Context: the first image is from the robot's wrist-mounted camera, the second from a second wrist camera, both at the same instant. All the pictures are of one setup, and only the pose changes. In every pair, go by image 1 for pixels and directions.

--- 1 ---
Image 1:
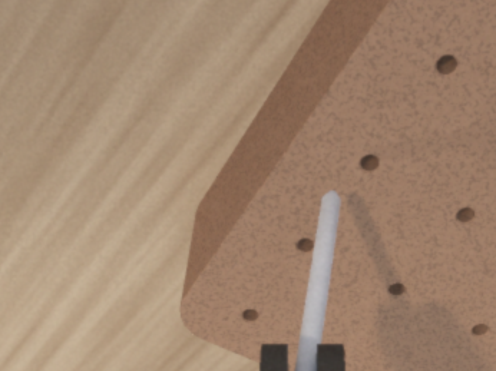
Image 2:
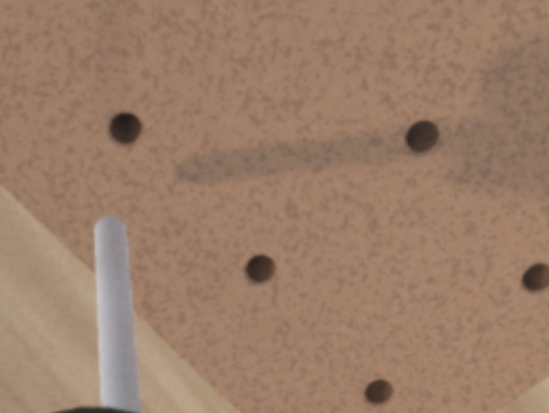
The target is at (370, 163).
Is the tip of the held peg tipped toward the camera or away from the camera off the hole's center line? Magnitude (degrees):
5° toward
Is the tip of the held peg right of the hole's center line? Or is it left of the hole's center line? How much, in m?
0.009 m left
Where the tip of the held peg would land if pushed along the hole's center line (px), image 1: (331, 165)
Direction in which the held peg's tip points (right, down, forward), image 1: [0.12, -0.74, 0.66]

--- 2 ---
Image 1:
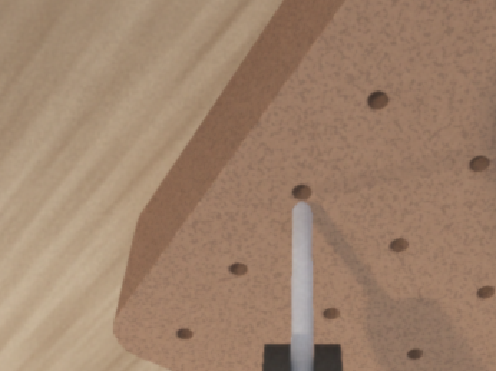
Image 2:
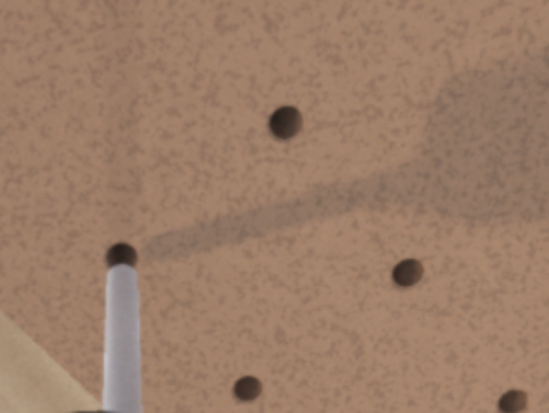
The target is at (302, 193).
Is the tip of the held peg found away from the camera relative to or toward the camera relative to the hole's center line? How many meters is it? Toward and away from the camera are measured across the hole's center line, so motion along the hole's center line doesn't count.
0.000 m
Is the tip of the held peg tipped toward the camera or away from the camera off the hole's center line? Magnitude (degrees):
0°
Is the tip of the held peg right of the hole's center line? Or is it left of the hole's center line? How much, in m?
0.000 m
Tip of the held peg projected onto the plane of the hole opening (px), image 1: (302, 193)
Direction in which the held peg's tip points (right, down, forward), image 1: [0.00, -0.70, 0.71]

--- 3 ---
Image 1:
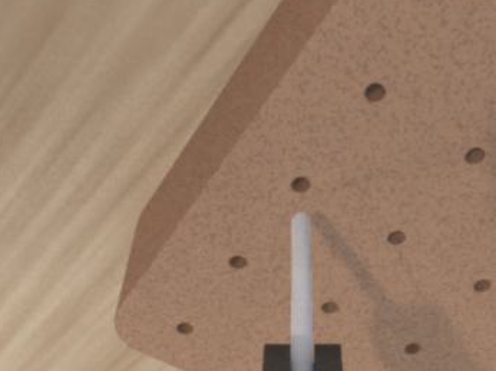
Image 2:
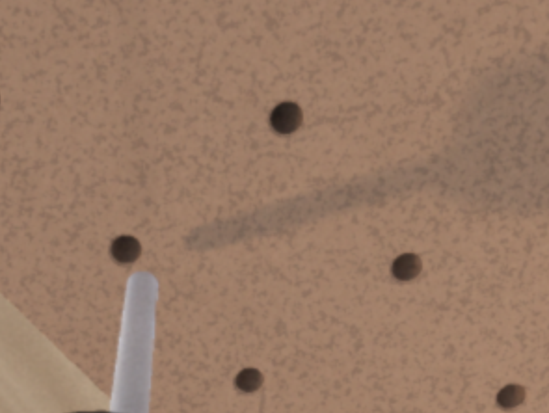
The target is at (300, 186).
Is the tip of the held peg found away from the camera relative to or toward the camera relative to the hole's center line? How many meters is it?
0.002 m away
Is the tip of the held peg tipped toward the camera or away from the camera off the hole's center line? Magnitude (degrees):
2° away
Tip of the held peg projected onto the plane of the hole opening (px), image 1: (300, 194)
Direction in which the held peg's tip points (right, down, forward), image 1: [-0.01, -0.65, 0.76]

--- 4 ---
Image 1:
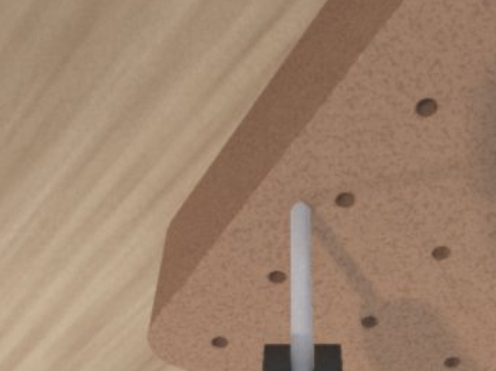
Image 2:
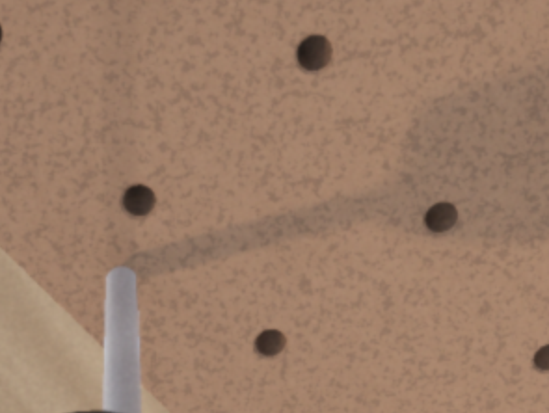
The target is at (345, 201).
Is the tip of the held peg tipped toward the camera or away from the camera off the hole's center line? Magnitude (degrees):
0°
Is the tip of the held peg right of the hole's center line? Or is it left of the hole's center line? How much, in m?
0.010 m left
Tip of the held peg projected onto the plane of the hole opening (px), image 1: (300, 202)
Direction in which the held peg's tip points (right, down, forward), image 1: [-0.01, -0.70, 0.71]
